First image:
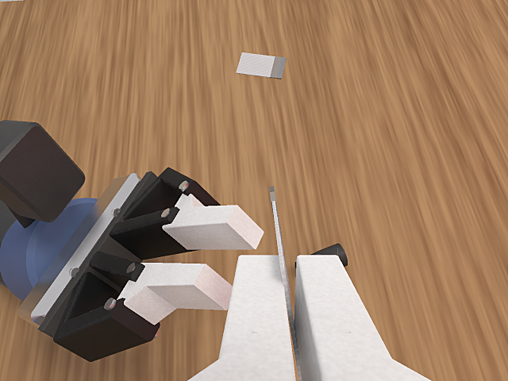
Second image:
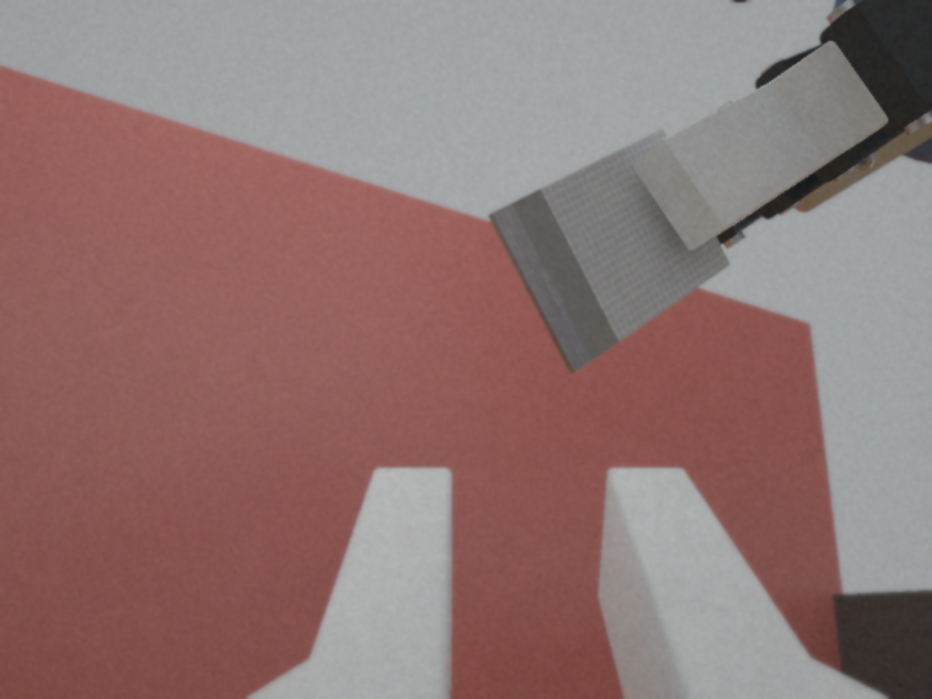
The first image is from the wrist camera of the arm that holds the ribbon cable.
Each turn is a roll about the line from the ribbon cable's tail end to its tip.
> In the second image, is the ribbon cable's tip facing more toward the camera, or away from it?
toward

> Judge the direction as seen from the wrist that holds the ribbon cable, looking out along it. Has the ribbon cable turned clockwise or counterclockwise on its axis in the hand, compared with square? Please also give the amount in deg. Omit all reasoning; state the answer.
10 degrees counterclockwise

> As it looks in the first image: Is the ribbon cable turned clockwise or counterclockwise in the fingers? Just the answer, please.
counterclockwise

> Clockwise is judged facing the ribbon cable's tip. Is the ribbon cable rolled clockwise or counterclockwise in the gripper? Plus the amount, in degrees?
10 degrees clockwise
